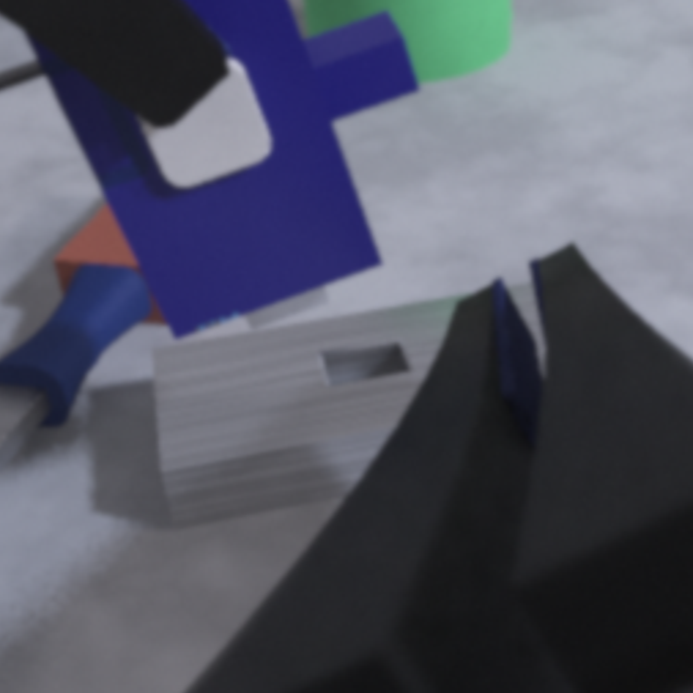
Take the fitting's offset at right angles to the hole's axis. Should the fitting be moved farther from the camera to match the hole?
Yes
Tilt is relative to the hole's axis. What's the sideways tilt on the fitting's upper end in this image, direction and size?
Left, 12°
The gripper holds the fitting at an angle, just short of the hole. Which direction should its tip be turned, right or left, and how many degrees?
Left, 12 degrees
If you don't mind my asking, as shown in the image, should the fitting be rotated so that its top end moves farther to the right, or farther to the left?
Its top end should move 12° farther to the right.
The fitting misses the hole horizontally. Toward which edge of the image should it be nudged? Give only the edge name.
right
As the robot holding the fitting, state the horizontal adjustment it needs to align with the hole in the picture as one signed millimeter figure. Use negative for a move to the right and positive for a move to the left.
-8.4 mm
